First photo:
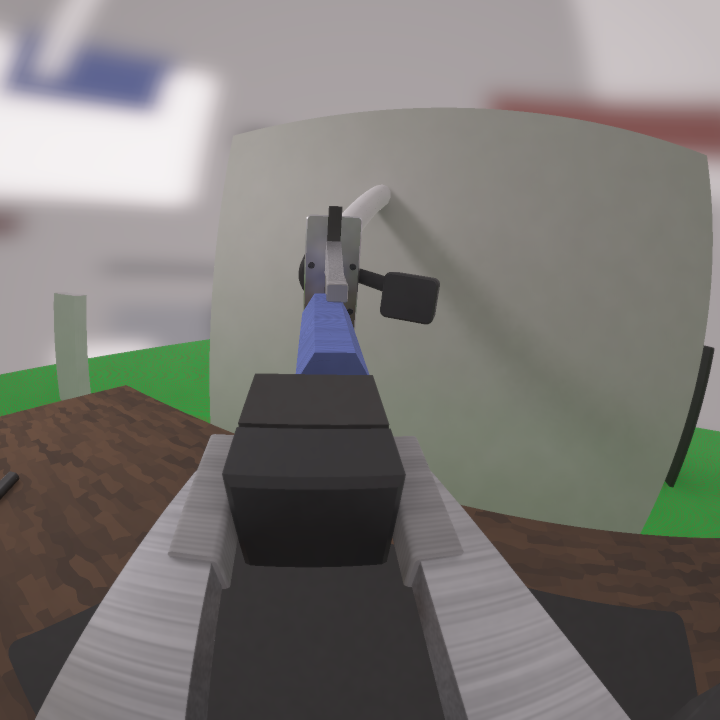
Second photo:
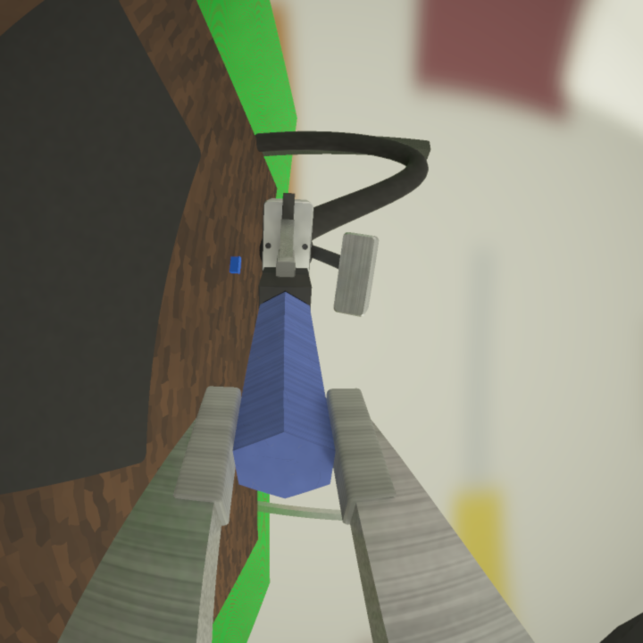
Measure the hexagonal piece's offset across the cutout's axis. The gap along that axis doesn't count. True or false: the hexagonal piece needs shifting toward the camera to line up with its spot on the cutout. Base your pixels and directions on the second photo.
False
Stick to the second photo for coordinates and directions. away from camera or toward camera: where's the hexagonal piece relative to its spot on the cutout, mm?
toward camera, 7 mm
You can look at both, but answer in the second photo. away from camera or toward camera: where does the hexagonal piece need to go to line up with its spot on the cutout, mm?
away from camera, 7 mm
